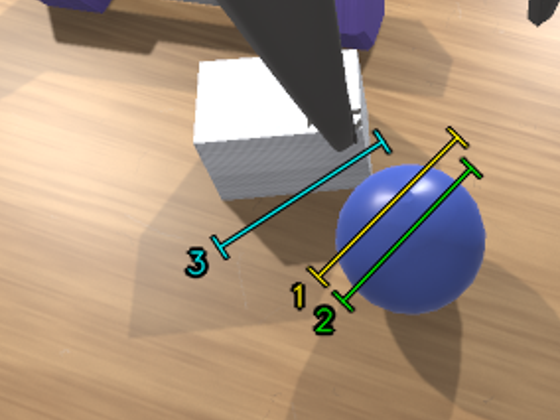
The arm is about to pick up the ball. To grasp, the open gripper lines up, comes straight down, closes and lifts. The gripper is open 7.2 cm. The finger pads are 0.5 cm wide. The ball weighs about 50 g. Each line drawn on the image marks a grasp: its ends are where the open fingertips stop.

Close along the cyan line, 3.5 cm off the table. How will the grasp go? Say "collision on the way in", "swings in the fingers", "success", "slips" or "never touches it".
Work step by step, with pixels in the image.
Open fingertips: (219, 247) and (382, 141)
Way in: clear.
Between the pads: nothing. They close 0.9 cm to the side of it.
Answer: never touches it
